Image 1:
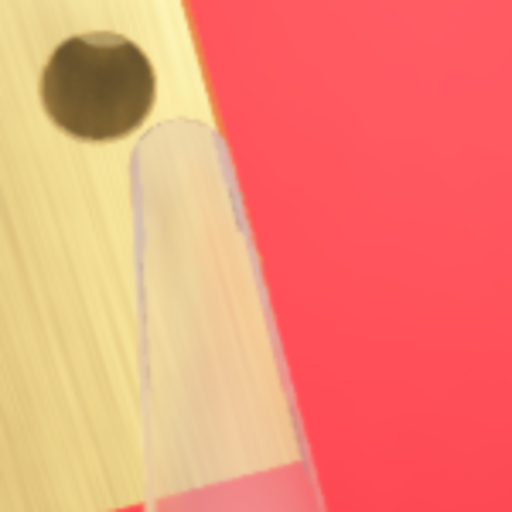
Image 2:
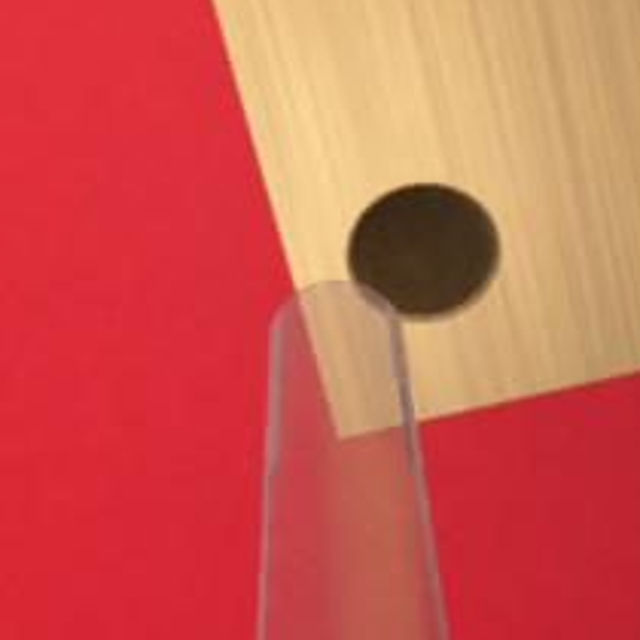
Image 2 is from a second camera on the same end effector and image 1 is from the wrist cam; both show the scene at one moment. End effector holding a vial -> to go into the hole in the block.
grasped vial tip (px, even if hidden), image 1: (179,163)
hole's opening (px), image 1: (97,87)
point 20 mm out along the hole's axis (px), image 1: (92,145)
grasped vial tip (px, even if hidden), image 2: (336,336)
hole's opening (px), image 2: (423,254)
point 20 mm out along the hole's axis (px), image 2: (447,353)
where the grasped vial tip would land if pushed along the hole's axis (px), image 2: (326,235)
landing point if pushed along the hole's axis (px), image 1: (173,101)

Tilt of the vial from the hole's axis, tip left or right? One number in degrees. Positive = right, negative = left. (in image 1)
-1.3

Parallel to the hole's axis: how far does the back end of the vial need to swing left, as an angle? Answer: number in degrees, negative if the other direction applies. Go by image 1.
1.3

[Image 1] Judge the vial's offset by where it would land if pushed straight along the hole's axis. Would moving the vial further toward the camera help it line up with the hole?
Yes

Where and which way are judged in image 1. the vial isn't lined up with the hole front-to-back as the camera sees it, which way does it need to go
forward, toward the camera

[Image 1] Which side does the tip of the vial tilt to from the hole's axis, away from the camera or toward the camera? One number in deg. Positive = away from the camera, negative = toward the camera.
-1.3
